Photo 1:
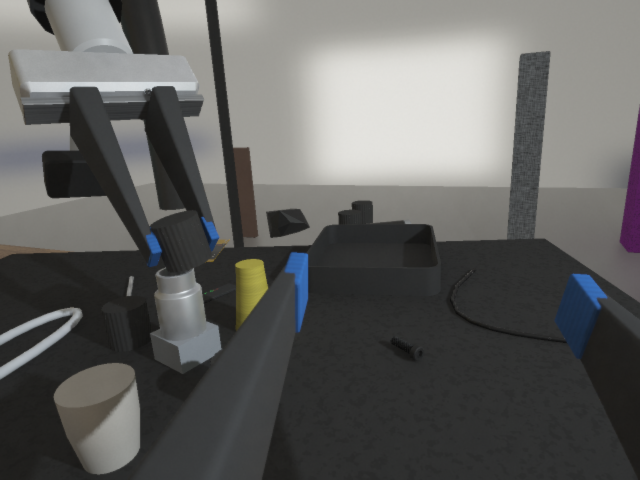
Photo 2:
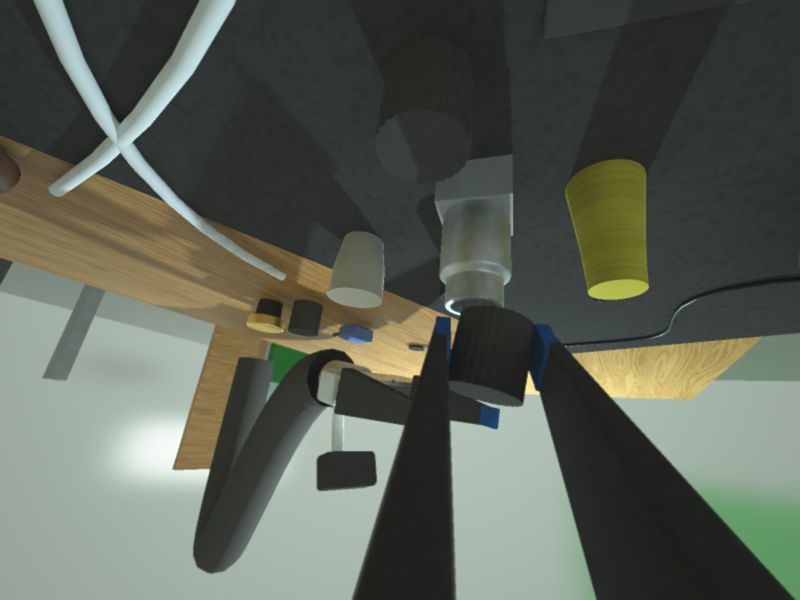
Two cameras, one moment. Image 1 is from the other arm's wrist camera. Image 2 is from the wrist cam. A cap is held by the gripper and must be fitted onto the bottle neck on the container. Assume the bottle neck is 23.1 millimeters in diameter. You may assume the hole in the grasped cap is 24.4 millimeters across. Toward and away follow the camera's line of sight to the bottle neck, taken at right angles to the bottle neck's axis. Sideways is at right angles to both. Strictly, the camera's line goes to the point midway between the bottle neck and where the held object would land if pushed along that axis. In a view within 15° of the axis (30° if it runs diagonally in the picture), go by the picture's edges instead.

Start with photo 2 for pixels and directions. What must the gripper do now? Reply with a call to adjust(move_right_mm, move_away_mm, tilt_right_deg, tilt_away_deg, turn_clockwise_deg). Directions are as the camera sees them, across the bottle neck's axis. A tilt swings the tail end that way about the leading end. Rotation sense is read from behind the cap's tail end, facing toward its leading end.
adjust(-8.9, -4.1, 10, 4, 0)
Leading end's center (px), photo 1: [189, 261]
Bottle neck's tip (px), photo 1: [174, 270]
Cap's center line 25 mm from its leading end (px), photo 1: [175, 225]
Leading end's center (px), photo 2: [496, 321]
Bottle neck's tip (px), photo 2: [473, 307]
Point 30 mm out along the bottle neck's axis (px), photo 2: [471, 384]
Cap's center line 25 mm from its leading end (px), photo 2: [483, 383]
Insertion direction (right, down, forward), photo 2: [0.10, -0.93, 0.35]
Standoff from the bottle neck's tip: 4.3 mm
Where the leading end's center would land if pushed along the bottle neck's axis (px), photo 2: [496, 311]
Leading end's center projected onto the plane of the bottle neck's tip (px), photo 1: [190, 267]
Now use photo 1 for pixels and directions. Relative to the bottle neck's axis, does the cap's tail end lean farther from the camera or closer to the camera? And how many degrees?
Closer, 1 deg
